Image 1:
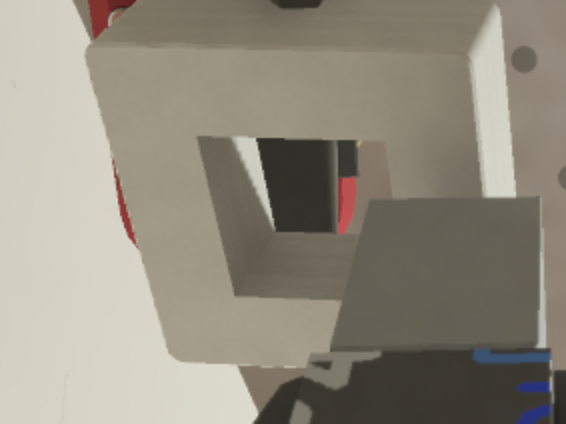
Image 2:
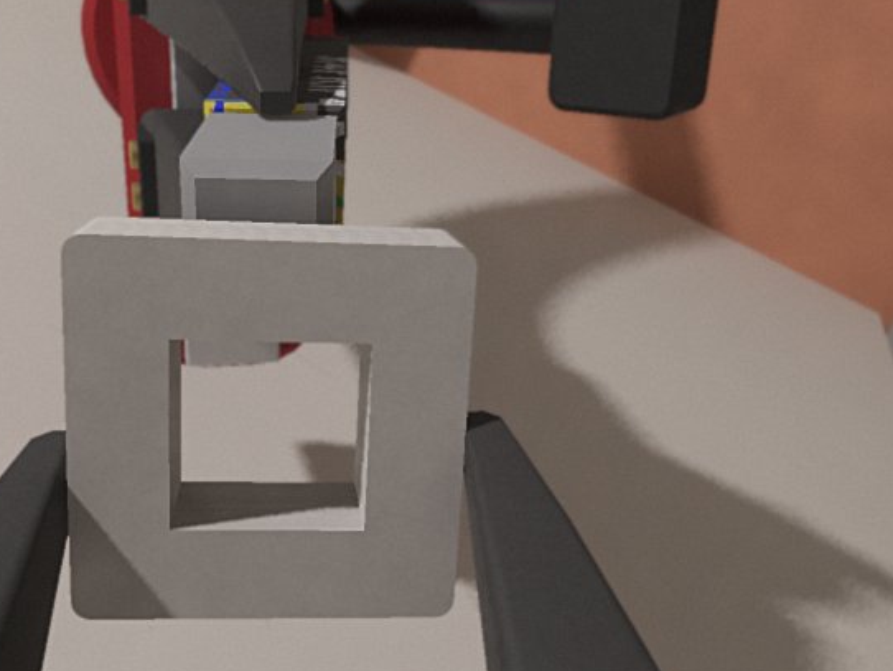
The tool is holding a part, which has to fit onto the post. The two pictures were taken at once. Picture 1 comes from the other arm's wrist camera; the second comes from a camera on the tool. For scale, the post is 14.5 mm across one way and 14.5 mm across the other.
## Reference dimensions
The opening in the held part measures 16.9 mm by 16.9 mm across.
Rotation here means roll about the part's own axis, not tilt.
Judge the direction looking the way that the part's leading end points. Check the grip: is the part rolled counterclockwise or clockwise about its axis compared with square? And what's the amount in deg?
clockwise, 5°

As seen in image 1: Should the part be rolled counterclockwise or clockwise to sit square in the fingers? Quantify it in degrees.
clockwise, 5°

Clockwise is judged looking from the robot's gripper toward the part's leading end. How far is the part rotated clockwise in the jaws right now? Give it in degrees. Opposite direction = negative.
5

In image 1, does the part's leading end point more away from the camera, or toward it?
toward

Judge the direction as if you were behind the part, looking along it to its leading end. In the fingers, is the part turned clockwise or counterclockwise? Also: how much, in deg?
clockwise, 5°
